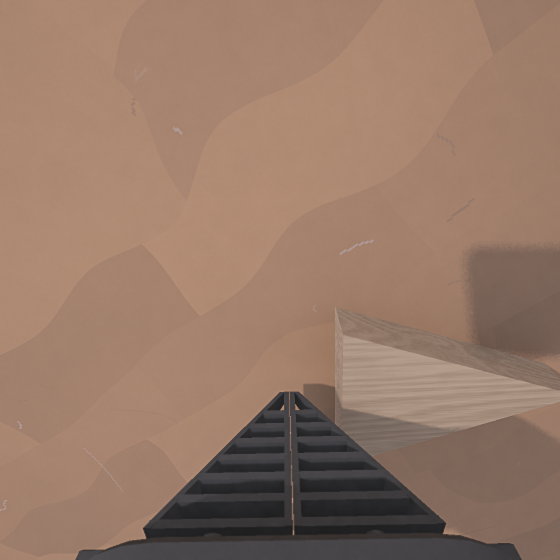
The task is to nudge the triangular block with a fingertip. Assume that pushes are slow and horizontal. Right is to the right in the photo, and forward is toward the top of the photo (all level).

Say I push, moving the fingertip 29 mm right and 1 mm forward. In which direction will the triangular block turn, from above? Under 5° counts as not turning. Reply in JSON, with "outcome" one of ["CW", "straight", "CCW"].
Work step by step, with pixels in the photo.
The push goes from (289, 397) to (364, 396).
In the photo, it goes mostly right.
The center of mass is at (411, 385). Projected to the push's height, it's at (414, 391).
The push's line passes through the center of mass.
Pushing right, through the center of mass, slides it with almost no turn.
Answer: {"outcome": "straight"}

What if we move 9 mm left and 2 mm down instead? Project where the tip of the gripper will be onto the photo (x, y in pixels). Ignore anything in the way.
(266, 392)
